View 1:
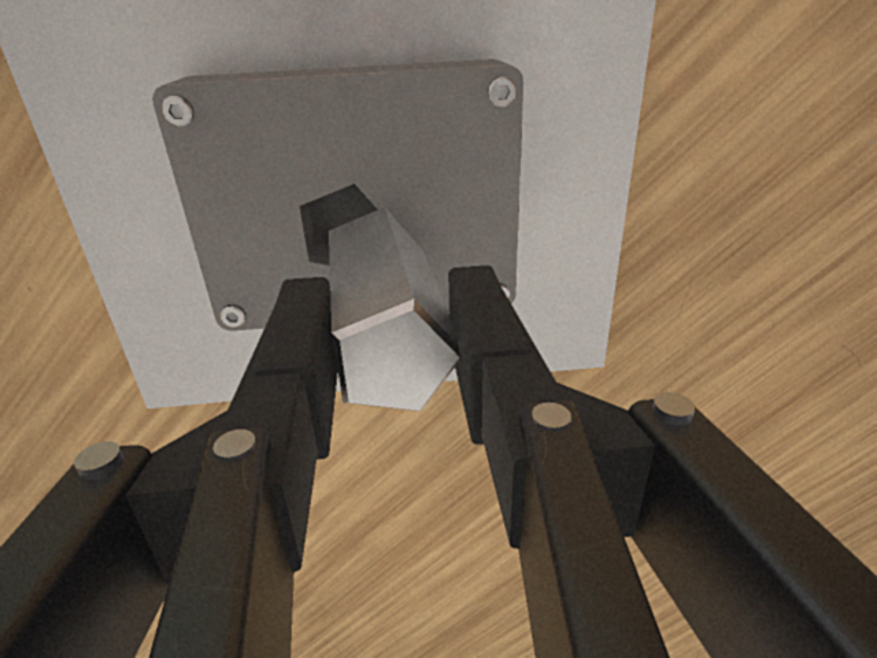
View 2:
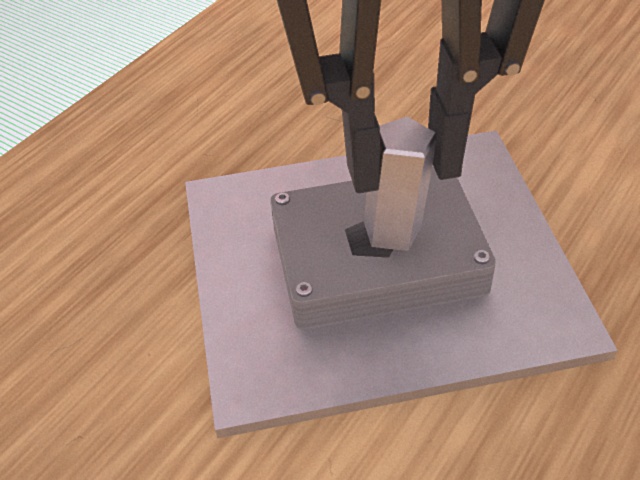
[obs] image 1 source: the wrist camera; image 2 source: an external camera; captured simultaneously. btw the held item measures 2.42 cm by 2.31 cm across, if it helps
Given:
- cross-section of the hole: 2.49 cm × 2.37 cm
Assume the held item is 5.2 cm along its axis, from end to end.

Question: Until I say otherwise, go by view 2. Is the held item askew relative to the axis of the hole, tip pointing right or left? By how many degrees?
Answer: left, 5 deg

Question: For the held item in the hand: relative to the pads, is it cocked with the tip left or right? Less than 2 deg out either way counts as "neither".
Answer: left

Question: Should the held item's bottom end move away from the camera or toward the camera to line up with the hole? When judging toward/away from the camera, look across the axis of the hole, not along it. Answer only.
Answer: away

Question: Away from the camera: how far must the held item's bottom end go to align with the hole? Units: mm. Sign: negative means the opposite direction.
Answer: 2.3

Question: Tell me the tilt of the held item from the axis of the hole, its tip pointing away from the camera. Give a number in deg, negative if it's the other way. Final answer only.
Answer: -1

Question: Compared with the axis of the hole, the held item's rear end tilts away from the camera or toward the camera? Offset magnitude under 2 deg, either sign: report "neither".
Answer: neither

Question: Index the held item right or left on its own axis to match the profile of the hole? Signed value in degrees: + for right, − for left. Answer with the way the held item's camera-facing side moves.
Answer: 1

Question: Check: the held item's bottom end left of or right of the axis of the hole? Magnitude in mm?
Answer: right, 7.8 mm
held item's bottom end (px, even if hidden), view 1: (372, 253)
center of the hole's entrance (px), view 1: (344, 231)
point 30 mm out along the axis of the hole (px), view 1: (337, 280)
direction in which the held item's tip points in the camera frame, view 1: [-0.18, -0.50, 0.85]
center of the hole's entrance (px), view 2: (372, 237)
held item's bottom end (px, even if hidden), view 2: (391, 232)
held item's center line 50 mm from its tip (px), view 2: (405, 139)
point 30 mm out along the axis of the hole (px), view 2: (372, 187)
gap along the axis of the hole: 5.8 mm
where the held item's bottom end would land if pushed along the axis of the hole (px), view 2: (390, 242)
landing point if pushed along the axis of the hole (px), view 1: (373, 244)

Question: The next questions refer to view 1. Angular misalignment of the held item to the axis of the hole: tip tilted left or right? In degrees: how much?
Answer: left, 5 deg

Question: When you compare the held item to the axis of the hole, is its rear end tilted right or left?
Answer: right
